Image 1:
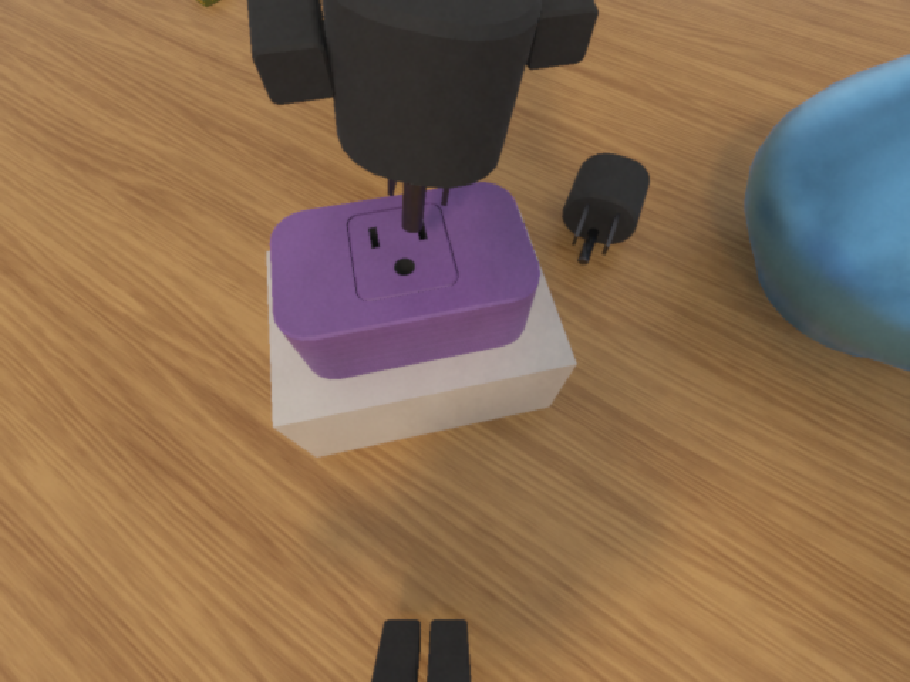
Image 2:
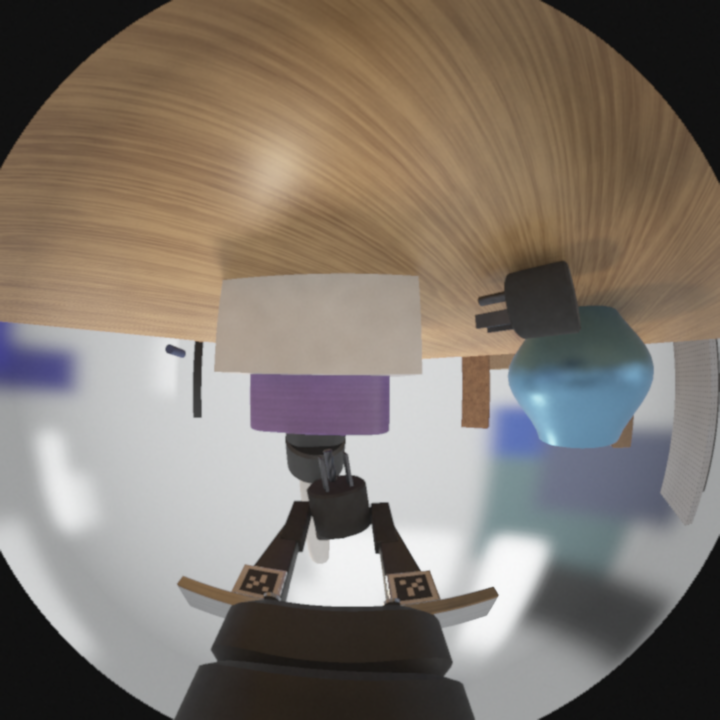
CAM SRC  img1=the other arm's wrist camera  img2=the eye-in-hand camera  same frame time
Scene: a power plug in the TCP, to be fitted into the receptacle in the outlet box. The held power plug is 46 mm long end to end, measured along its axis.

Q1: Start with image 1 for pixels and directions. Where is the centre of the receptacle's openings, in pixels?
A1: (400, 248)

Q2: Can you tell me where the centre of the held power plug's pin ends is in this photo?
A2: (415, 208)

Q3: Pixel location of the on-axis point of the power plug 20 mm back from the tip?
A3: (421, 132)

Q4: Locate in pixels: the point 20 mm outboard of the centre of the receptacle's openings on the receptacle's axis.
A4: (390, 191)

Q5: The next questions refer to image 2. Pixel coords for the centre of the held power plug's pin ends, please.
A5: (330, 452)

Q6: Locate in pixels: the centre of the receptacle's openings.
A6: (320, 427)

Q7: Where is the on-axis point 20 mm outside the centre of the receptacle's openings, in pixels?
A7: (320, 463)

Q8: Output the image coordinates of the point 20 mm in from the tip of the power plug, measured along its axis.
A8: (336, 487)

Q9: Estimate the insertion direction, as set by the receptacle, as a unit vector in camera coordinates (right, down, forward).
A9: [0.01, -1.00, 0.09]

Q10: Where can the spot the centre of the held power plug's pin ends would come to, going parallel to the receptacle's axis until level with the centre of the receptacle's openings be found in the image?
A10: (330, 427)

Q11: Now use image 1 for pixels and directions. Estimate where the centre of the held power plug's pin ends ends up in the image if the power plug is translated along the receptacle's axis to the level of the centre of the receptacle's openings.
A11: (419, 244)

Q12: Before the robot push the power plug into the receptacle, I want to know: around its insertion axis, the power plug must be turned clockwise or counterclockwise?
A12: Counterclockwise

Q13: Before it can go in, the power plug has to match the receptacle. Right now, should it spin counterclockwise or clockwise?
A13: counterclockwise

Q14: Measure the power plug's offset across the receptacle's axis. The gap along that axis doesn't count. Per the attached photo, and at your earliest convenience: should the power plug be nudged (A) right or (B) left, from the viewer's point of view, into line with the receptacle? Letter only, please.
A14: B

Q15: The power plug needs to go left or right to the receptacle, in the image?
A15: Left

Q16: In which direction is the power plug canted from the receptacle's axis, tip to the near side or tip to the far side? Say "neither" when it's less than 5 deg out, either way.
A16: neither

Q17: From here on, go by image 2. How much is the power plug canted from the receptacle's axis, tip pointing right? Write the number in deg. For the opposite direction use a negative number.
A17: -8

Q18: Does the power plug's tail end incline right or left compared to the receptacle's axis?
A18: right
